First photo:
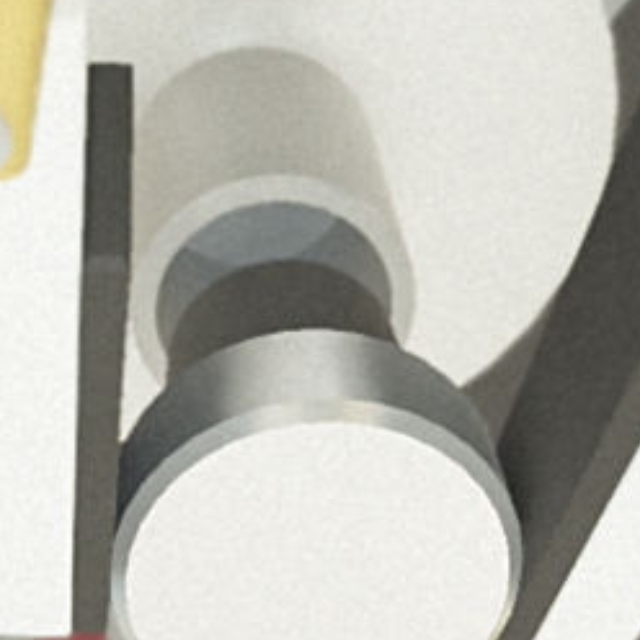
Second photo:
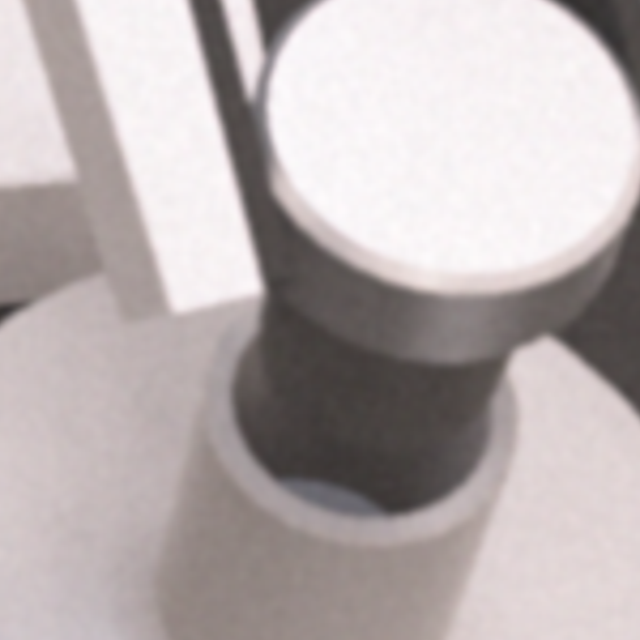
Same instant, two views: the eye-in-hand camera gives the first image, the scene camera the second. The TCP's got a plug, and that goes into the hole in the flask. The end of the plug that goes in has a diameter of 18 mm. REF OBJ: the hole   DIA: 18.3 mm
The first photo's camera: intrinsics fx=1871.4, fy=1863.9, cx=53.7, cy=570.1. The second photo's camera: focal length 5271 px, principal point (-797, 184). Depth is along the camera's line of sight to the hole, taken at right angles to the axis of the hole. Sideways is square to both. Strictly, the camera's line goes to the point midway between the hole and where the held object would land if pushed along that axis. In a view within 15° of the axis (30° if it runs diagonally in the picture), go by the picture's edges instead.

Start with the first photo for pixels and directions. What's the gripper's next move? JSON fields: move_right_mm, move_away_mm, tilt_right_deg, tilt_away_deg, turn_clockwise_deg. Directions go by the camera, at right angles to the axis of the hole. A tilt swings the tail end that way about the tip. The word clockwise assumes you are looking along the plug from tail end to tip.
{"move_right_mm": 0.0, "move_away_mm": 0.0, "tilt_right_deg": 0, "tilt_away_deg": 0, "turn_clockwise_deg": 0}

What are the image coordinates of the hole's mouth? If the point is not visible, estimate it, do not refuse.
(273, 310)

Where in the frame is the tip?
(281, 364)

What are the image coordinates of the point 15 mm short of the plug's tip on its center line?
(298, 472)

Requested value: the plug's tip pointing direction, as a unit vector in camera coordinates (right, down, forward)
[0.02, -0.57, 0.82]

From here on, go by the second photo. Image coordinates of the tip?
(381, 342)

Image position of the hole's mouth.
(361, 405)

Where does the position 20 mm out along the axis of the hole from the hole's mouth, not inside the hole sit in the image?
(408, 255)

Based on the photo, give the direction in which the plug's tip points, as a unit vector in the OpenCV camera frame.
[0.03, 0.54, 0.84]

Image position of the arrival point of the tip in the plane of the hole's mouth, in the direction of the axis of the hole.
(361, 405)

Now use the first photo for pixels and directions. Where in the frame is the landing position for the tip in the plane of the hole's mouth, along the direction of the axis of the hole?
(273, 310)
